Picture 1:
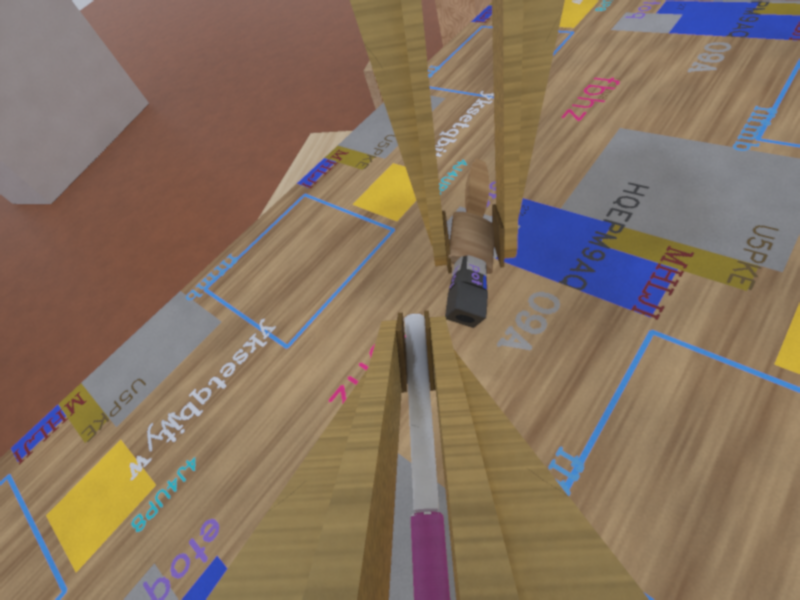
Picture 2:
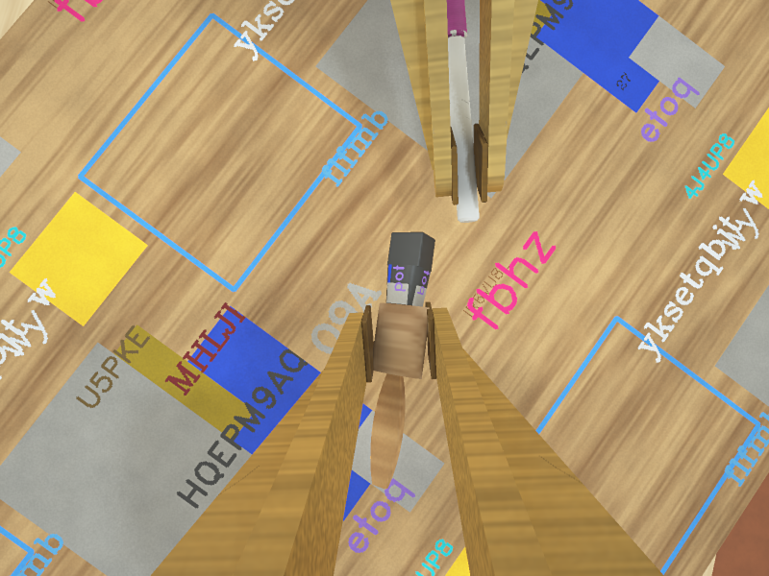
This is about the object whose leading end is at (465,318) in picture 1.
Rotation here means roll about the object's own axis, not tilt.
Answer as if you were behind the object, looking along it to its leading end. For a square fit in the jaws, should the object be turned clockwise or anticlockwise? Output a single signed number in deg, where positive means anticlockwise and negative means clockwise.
-28
